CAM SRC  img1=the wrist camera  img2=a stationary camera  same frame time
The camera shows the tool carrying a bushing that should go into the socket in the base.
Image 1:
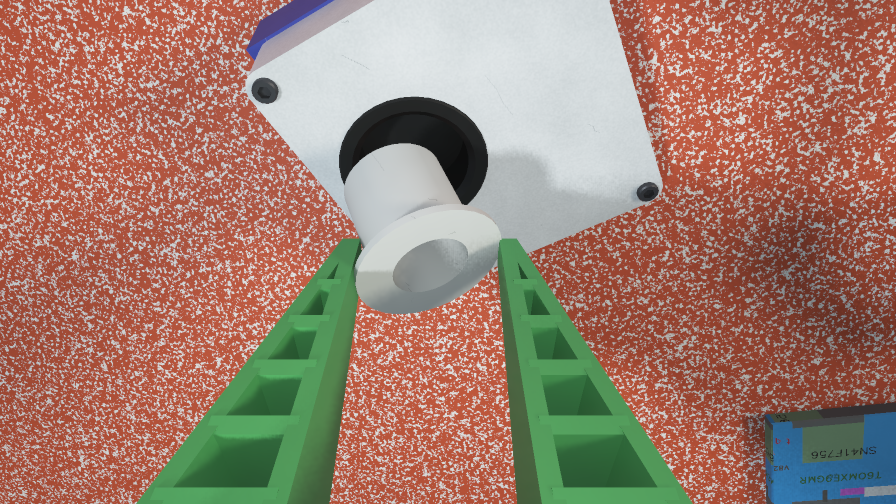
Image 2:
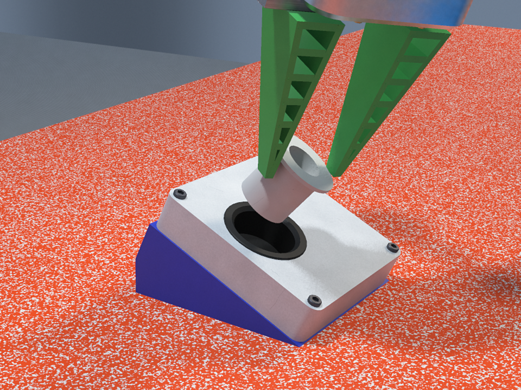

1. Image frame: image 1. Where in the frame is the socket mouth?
x=414, y=167
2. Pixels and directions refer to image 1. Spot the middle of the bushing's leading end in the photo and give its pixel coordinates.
x=393, y=184
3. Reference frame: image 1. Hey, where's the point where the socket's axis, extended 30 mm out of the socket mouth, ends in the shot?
x=418, y=229
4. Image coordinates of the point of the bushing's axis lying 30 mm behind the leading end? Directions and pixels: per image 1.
x=429, y=263
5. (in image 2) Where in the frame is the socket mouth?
x=266, y=228
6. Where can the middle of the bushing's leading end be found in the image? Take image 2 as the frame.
x=263, y=201
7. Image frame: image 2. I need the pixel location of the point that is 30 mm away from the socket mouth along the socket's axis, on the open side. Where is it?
x=288, y=182
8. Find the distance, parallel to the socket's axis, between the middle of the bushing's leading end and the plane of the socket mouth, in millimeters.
14.6 mm
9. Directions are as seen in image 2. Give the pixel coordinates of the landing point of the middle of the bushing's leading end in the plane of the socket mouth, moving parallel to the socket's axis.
x=252, y=223
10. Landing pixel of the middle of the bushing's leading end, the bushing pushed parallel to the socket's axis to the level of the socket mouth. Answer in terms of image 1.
x=393, y=156
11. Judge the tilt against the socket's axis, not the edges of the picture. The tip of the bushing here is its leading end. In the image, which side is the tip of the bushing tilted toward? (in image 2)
Left
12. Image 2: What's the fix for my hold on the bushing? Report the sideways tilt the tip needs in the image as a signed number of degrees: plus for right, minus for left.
18°
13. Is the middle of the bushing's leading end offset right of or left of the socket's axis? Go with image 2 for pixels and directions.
left
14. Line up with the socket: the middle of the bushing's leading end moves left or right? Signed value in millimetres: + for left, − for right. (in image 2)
-7.6
